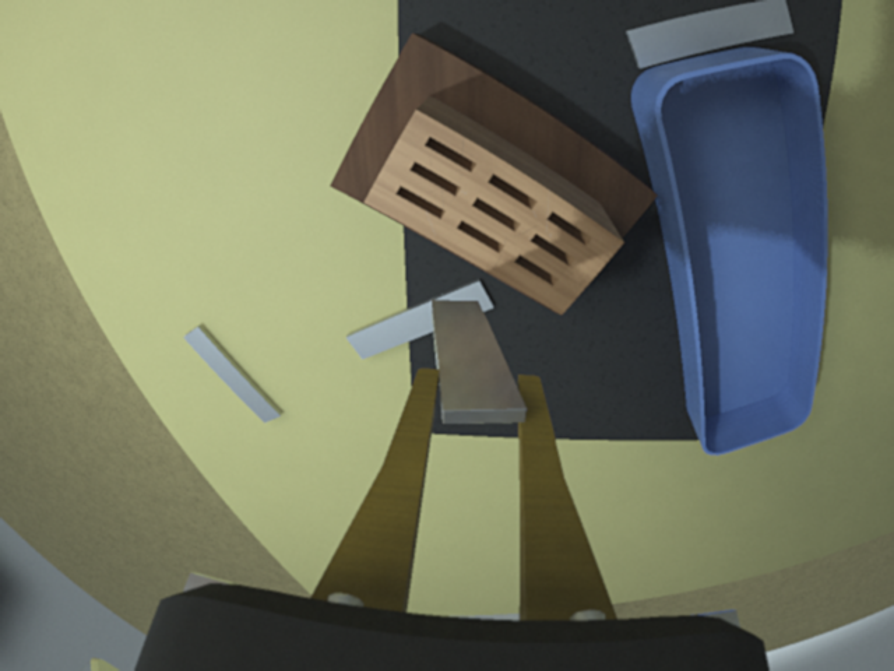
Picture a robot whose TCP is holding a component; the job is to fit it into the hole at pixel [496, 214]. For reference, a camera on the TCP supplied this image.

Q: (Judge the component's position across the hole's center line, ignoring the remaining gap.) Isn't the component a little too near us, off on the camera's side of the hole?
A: No
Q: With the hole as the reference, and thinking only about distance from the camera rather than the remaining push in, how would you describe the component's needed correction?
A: Closer to the camera
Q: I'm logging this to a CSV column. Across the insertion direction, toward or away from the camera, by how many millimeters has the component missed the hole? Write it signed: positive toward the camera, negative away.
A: -39.7
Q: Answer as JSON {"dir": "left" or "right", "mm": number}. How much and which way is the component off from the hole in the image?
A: {"dir": "left", "mm": 15.1}
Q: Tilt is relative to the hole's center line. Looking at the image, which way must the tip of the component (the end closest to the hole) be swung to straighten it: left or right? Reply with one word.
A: right
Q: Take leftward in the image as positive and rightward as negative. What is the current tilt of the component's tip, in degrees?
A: 7.2°
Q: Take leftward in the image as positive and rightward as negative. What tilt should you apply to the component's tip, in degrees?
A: -7.2°
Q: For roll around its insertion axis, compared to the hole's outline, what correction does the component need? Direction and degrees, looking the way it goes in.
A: Clockwise 29.4°
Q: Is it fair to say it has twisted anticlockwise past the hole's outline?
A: Yes
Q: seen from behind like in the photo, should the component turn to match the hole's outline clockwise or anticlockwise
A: clockwise
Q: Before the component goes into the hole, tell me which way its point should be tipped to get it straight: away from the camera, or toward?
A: Toward
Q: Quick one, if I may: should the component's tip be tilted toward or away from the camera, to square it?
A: Toward
